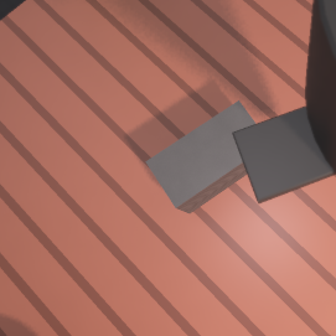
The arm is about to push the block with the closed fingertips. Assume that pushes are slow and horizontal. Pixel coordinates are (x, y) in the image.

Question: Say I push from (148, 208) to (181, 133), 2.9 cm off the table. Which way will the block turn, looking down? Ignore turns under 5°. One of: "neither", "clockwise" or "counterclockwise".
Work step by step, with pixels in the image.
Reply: In the image, it goes mostly up.
The center of mass is at (213, 158).
The push's line passes left of the center of mass.
Pushing up, left of the center of mass, turns it clockwise.
Answer: clockwise
